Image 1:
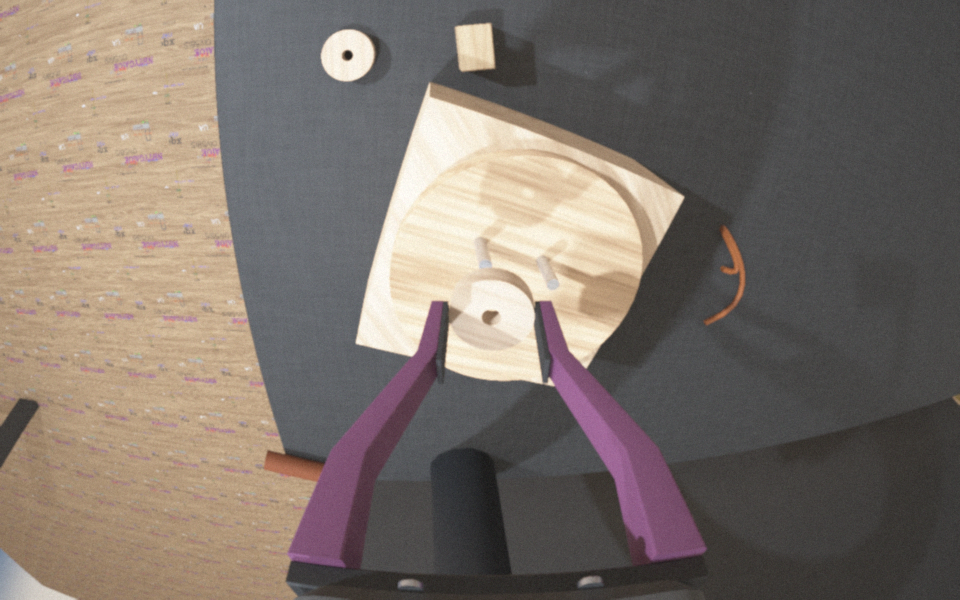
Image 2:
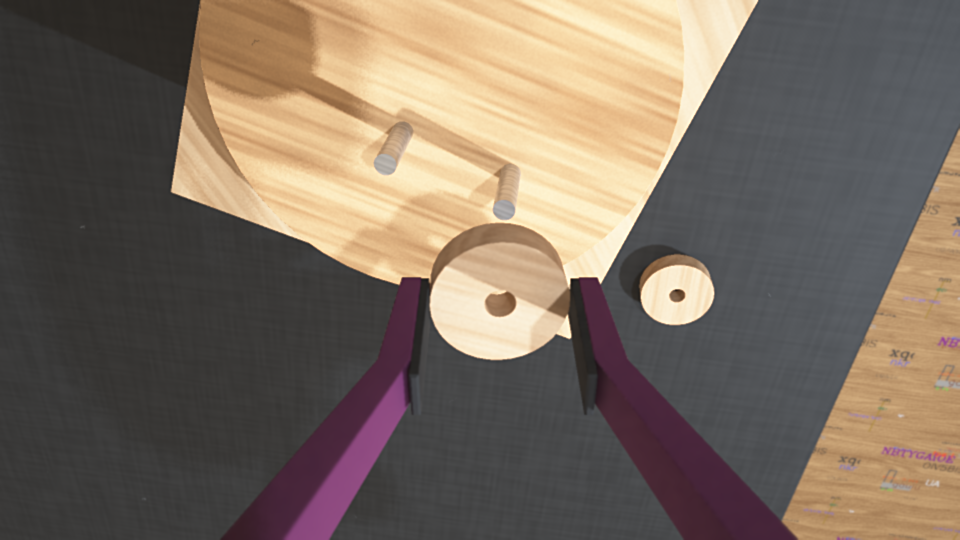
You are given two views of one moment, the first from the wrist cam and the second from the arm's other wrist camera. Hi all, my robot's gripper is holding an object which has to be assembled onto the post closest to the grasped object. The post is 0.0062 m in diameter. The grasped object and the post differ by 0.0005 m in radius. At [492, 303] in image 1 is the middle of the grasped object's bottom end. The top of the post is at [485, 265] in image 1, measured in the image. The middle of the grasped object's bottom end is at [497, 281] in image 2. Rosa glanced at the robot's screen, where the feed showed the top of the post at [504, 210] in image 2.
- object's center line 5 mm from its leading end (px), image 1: [491, 310]
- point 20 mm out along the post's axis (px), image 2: [497, 246]
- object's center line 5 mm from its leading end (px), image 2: [498, 292]
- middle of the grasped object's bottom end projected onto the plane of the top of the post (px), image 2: [508, 216]
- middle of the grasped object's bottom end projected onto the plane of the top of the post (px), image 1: [483, 262]
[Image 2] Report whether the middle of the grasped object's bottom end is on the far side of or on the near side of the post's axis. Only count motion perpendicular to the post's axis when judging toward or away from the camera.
far side
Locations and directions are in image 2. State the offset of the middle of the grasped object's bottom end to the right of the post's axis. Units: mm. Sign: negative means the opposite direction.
+1.3
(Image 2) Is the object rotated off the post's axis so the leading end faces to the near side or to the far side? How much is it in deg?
far side, 1 deg
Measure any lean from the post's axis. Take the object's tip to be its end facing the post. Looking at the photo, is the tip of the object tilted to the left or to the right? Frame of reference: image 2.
To the left.
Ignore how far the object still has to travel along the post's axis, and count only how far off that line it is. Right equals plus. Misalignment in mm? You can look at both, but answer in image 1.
-0.7 mm
